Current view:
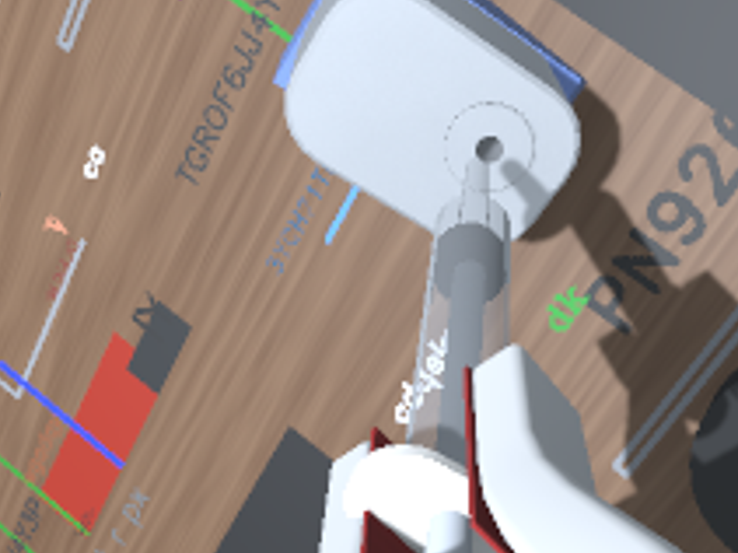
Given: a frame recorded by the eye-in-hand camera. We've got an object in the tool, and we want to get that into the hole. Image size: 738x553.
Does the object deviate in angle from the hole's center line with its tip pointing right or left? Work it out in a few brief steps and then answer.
Tip at (477, 167)
50 mm back along its center line: (465, 327)
If it were straight, that would be at (506, 301)
The difference has a component of 46.9 px left
At about 7.49 px/mm, that's 46.9 / 7.49 = 6.3 mm
Its tail end leans asin(6.3 / 50) = 7° that way, so its tip points right
So: Right
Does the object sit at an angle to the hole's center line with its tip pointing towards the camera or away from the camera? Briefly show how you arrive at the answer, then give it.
Tip at (477, 167)
50 mm back along its center line: (465, 327)
If it were straight, that would be at (506, 301)
The difference has a component of 16.5 px away from the camera
At about 6.59 px/mm, that's 16.5 / 6.59 = 2.5 mm
Its tail end leans asin(2.5 / 50) = 3° that way, so its tip points towards the camera
So: Towards
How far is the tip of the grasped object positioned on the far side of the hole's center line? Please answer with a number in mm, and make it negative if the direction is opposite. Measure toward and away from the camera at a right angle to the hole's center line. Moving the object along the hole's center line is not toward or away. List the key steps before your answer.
Tip at (477, 167), hole at (489, 149)
Gap along the axis ≈ 15.5 mm
Pushed straight in, it lands at (470, 138)
Its miss has a component of 15.9 px towards the camera
Scale that way ≈ 5.19 px/mm
Offset = 15.9 / 5.19 = 3.1 mm
So: -3.1
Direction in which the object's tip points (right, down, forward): [0.06, -0.62, 0.78]
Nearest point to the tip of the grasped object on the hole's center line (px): (497, 179)
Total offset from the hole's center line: 4.2 mm
